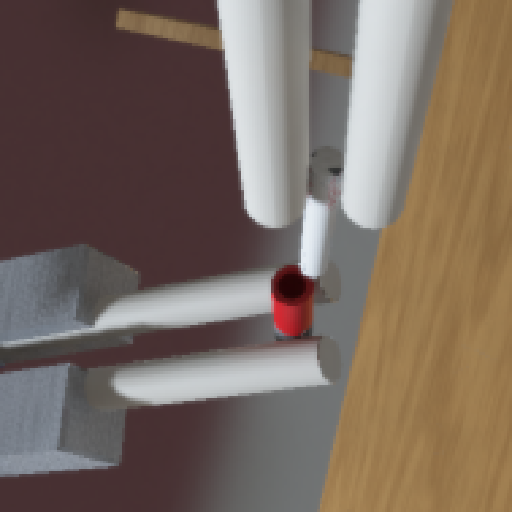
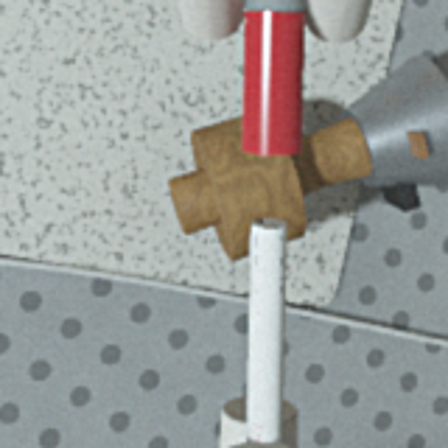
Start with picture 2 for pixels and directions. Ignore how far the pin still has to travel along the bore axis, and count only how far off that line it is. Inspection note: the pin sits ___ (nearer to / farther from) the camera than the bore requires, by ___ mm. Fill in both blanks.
Farther from, 4.1 mm
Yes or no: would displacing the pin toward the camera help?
Yes
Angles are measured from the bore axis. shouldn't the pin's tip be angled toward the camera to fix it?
no
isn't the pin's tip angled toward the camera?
yes
